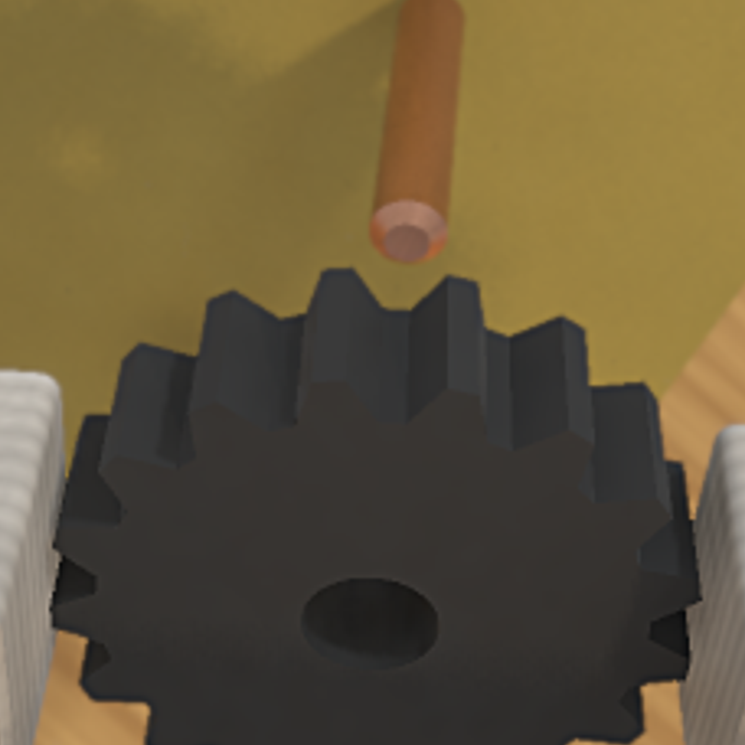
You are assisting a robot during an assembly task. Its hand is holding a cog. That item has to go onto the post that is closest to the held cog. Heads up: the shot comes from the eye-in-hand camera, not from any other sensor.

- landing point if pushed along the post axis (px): (414, 158)
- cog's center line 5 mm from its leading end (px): (372, 578)
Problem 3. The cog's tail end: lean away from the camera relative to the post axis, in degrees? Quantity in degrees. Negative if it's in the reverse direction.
-0.1
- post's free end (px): (407, 243)
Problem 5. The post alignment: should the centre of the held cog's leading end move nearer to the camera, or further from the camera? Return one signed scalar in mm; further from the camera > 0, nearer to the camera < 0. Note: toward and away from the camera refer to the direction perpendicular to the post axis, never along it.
7.0
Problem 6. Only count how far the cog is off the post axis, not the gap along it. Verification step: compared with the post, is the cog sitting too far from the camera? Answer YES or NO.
NO
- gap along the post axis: 32.4 mm
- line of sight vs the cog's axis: 45.3°
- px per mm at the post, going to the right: 14.7
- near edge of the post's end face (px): (409, 224)
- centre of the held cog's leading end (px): (375, 508)
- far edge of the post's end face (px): (405, 261)
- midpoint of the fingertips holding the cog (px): (377, 499)
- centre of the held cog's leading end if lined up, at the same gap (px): (368, 597)
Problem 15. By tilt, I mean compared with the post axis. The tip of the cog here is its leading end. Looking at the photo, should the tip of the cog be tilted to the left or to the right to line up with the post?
To the right.
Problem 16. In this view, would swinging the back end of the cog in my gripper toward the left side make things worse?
No
